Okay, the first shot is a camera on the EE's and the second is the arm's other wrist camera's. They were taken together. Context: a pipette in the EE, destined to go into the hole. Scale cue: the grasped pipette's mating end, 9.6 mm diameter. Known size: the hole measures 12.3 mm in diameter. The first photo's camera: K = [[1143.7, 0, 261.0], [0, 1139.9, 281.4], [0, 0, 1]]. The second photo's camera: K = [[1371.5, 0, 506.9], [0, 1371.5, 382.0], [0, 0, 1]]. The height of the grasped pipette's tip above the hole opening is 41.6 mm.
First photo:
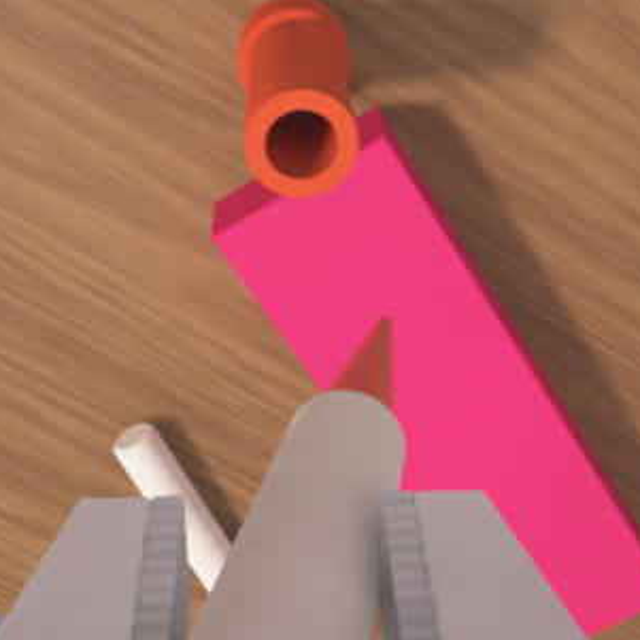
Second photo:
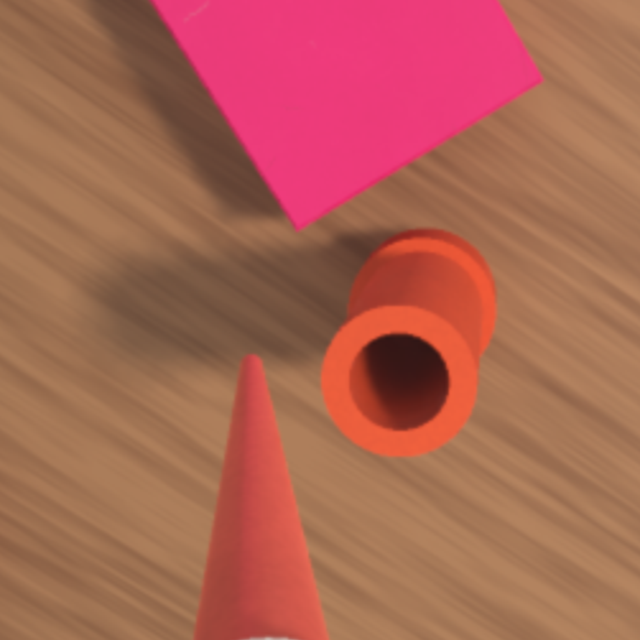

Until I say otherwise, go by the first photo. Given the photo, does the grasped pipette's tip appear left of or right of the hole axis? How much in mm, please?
right, 9 mm
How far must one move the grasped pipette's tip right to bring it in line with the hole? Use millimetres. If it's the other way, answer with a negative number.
-9
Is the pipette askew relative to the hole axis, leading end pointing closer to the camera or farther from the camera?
farther
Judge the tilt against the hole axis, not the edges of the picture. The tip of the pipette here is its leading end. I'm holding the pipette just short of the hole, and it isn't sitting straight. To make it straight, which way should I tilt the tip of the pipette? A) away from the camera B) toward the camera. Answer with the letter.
B
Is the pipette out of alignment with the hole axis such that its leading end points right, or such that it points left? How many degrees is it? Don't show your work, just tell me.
right, 8 deg
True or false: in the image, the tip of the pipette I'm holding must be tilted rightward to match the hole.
False
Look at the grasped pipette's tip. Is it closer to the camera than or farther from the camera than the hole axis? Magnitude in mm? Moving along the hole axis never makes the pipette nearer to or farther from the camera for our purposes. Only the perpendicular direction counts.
farther, 13 mm
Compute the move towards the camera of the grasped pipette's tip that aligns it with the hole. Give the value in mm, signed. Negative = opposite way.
+13
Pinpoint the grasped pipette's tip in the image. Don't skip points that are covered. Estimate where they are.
(385, 322)
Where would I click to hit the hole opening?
(301, 145)
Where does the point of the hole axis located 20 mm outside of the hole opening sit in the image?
(305, 189)
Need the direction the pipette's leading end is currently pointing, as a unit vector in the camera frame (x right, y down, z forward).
[0.18, -0.22, 0.96]
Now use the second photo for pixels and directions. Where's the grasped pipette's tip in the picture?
(251, 364)
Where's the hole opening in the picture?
(399, 382)
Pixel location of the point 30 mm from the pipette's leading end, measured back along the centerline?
(257, 548)
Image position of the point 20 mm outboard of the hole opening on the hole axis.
(385, 424)
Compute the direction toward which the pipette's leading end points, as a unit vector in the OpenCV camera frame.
[-0.18, -0.45, 0.88]
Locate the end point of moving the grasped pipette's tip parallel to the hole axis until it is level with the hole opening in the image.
(313, 289)
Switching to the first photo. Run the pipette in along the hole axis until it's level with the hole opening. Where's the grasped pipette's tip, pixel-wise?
(361, 206)
